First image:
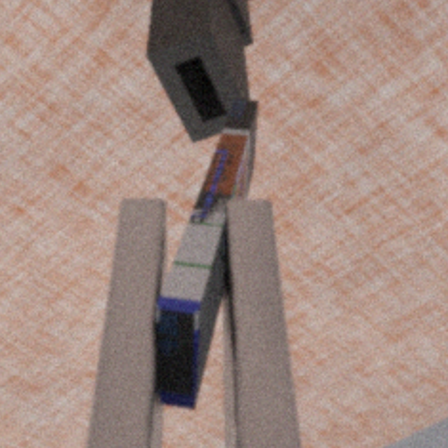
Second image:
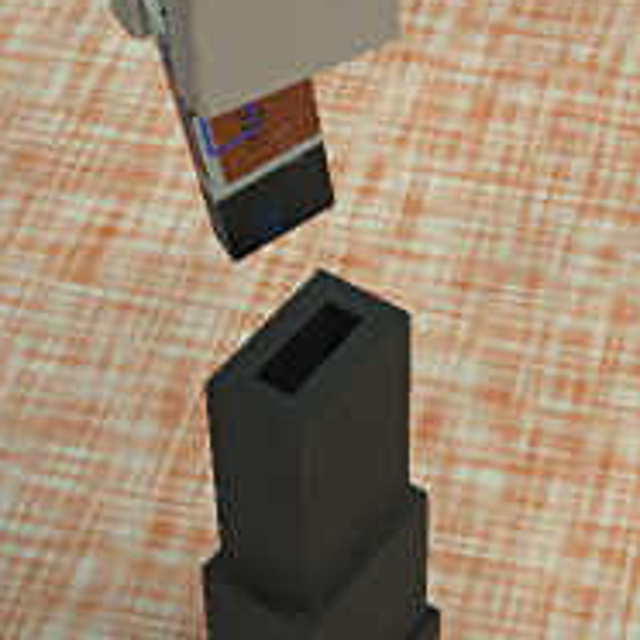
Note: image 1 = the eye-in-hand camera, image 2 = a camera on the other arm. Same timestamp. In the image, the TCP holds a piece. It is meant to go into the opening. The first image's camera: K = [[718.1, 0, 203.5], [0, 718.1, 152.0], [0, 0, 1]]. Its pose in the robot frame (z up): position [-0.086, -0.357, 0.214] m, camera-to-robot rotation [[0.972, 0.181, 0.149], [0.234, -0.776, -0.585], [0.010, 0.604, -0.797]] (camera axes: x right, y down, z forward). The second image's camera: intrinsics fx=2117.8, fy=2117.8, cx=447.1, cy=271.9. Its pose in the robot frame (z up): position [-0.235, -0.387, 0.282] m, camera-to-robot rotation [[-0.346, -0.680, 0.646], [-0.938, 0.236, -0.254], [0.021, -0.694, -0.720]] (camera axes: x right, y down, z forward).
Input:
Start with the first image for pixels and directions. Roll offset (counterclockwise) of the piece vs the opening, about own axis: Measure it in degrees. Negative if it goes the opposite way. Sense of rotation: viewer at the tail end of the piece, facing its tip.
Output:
-24
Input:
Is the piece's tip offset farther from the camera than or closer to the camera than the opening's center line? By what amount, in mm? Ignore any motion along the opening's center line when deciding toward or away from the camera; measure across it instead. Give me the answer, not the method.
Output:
Farther, 1 mm
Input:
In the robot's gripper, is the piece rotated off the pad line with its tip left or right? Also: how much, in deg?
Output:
Right, 10 degrees
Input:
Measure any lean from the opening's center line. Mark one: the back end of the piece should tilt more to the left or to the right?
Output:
right
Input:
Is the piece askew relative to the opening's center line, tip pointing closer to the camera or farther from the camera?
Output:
Farther
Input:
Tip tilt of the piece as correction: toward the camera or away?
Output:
As correction, the tip should be tilted 13° toward the camera.
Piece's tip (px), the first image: [244, 134]
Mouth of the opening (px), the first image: [201, 90]
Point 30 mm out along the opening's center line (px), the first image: [202, 182]
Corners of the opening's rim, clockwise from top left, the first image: [173, 65], [199, 55], [227, 114], [202, 123]
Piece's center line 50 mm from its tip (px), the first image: [198, 285]
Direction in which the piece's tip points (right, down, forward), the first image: [0.17, -0.42, 0.89]
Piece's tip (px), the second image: [276, 221]
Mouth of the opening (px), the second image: [309, 347]
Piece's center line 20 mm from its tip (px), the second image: [254, 133]
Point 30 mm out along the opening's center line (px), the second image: [302, 170]
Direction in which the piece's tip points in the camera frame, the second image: [0.05, 0.48, 0.88]
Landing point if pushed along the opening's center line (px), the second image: [280, 304]
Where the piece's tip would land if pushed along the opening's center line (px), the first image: [240, 93]
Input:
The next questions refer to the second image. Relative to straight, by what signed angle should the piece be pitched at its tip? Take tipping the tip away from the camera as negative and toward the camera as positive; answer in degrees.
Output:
+15°
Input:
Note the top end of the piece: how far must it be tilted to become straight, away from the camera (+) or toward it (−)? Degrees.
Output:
15°
